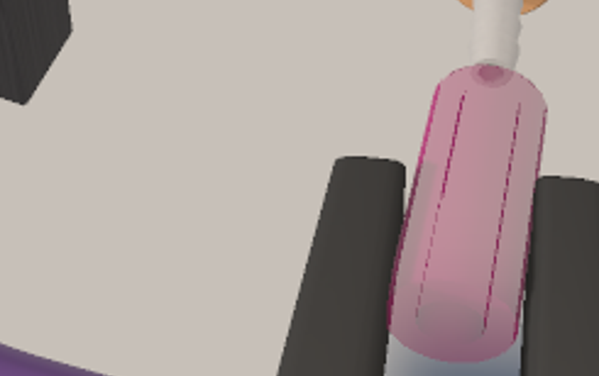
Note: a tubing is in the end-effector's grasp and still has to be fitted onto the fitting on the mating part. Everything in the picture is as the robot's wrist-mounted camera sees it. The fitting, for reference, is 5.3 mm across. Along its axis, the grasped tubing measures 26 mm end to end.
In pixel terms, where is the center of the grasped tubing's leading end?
[489, 106]
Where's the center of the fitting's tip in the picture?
[491, 73]
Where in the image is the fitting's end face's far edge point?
[490, 87]
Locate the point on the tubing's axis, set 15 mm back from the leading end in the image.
[468, 220]
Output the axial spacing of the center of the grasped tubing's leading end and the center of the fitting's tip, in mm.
5.6
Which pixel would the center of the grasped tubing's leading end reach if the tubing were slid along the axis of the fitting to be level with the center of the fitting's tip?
[493, 65]
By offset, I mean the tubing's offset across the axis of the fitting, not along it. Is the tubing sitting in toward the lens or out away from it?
in
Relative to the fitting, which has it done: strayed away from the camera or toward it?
toward
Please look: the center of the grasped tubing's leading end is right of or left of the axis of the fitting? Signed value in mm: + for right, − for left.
0.1
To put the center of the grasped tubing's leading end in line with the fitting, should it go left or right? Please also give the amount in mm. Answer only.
0.1 mm left
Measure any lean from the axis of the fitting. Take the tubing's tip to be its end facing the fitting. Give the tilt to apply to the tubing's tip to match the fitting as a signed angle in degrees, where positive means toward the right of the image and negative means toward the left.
-4°
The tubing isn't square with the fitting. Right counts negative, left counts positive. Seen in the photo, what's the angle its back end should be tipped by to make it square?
-4°
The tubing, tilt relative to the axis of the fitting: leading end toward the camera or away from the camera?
away
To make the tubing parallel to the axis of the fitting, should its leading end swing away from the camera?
no
